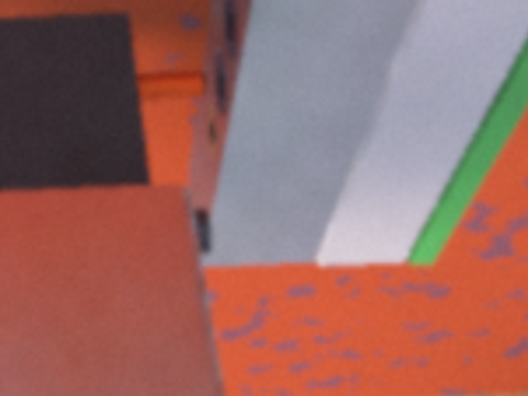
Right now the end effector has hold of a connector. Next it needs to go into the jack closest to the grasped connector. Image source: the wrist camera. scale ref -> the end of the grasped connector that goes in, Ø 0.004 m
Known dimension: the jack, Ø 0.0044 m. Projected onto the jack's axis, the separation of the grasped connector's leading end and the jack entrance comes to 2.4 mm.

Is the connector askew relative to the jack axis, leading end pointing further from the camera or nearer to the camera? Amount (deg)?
Hard to tell from this view: somewhere between 14° nearer and 17° further. A closer look or another angle would help.
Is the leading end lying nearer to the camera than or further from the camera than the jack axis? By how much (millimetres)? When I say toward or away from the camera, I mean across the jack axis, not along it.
Unclear from this view: probably between 2 mm nearer and 11 mm further. A closer look or another angle would help.
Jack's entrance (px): [220, 82]
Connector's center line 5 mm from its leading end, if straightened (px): [172, 85]
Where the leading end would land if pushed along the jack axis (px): [220, 83]
